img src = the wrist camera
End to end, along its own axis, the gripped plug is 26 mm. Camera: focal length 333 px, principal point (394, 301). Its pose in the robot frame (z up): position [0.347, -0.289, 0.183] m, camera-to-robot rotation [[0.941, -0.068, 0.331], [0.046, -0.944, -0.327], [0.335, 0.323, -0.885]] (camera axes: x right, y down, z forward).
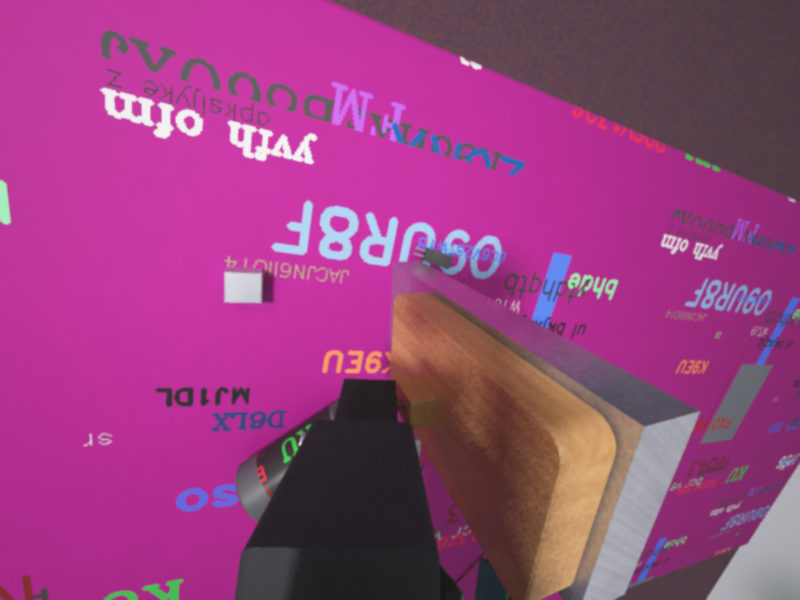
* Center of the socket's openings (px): (402, 404)
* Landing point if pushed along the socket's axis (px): (401, 403)
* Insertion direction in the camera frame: [0.94, -0.07, 0.33]
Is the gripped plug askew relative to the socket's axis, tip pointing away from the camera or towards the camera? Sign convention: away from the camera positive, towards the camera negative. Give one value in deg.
4
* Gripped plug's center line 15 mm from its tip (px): (362, 412)
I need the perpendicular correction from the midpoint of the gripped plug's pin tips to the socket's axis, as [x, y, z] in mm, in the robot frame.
[0.0, 0.0, 1.0]
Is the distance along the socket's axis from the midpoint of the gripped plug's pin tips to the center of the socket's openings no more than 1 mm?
Yes
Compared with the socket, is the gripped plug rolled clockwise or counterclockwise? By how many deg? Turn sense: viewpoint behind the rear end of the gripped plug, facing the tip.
Hard to tell from this view: somewhere between 24 deg clockwise and 13 deg counterclockwise. I'd look again from closer, or from another side.
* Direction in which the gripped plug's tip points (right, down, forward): [0.91, -0.10, 0.40]
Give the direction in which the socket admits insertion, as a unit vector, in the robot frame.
[1.00, 0.00, 0.00]
